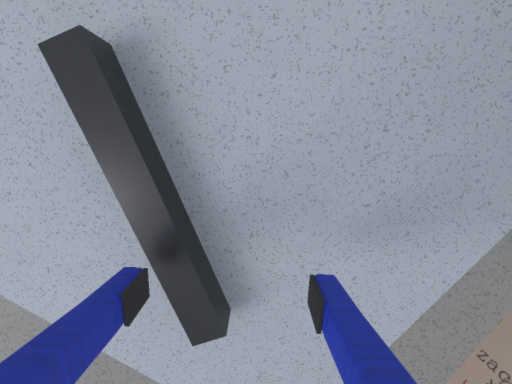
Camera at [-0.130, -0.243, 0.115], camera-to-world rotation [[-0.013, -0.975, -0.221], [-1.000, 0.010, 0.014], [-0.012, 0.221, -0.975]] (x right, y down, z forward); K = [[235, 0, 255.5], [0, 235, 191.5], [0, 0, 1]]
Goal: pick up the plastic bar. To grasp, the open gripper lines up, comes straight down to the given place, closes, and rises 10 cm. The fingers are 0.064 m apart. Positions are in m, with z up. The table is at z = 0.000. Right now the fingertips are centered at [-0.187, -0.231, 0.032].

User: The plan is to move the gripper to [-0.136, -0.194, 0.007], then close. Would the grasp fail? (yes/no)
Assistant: no
